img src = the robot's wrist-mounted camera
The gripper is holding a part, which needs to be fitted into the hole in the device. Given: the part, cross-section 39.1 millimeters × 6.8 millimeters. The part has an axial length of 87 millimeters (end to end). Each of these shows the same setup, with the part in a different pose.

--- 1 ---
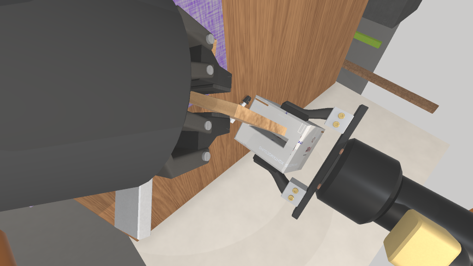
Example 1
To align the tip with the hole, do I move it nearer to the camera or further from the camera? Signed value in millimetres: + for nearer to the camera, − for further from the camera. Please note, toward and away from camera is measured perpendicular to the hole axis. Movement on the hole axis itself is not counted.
-2
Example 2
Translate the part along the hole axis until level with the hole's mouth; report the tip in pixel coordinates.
(270, 126)
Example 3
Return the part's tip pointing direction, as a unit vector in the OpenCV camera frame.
[0.47, 0.12, 0.88]

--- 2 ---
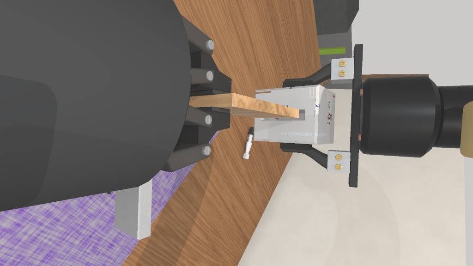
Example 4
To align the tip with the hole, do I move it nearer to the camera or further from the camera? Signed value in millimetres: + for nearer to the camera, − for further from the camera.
0
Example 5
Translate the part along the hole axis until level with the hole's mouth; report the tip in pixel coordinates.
(281, 114)
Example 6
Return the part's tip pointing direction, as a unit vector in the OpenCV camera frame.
[0.59, 0.02, 0.81]

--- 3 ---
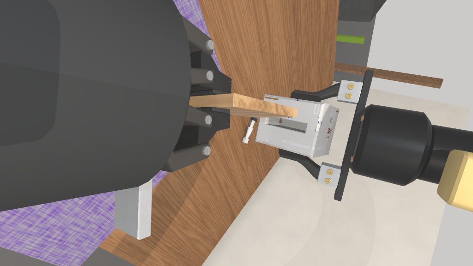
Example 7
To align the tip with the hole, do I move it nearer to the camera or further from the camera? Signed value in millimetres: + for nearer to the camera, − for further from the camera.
0
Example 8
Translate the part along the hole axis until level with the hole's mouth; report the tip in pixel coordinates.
(286, 115)
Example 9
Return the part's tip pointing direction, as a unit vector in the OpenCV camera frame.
[0.58, 0.01, 0.82]

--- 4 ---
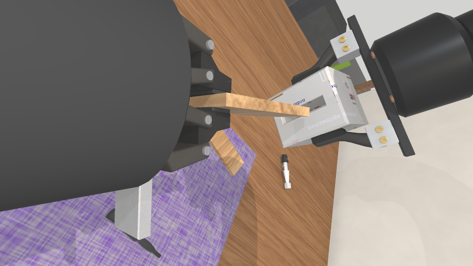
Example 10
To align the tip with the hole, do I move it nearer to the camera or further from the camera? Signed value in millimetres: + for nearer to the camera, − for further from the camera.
6
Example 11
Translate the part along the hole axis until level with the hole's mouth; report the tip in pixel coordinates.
(295, 113)
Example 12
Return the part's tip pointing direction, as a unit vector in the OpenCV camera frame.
[0.69, 0.01, 0.72]

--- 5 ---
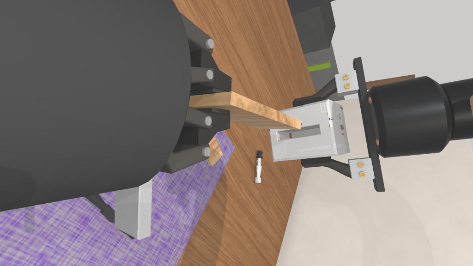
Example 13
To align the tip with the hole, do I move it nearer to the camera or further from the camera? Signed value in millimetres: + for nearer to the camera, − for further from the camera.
6
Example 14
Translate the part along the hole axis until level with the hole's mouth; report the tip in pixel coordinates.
(291, 126)
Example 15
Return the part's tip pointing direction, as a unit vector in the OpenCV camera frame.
[0.61, 0.13, 0.78]

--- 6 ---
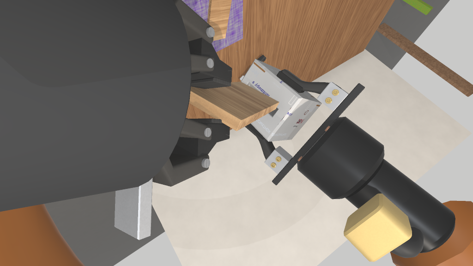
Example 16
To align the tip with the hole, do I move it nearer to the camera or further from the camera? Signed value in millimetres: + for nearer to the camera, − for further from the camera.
-2
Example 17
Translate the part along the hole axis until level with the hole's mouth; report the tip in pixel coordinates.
(262, 96)
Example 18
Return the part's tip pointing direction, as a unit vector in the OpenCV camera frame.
[0.39, -0.23, 0.89]

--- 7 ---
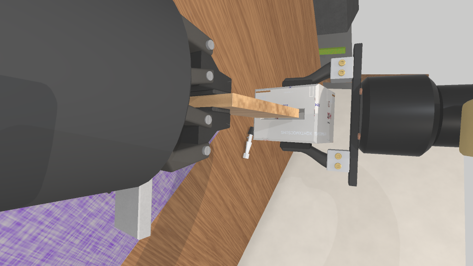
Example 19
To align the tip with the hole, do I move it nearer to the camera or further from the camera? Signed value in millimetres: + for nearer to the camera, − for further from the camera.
-1
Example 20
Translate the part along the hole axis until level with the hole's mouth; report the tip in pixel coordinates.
(281, 114)
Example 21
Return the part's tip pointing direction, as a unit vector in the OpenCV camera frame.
[0.59, 0.01, 0.81]

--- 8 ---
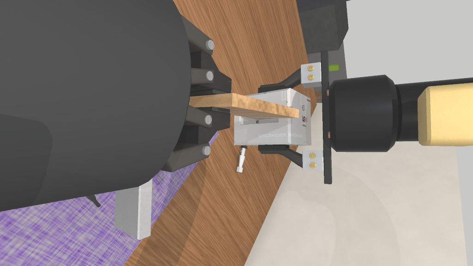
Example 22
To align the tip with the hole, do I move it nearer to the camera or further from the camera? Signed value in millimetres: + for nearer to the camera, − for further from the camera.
-21
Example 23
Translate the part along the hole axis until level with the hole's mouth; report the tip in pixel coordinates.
(280, 115)
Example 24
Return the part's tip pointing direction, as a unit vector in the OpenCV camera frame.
[0.59, 0.02, 0.81]
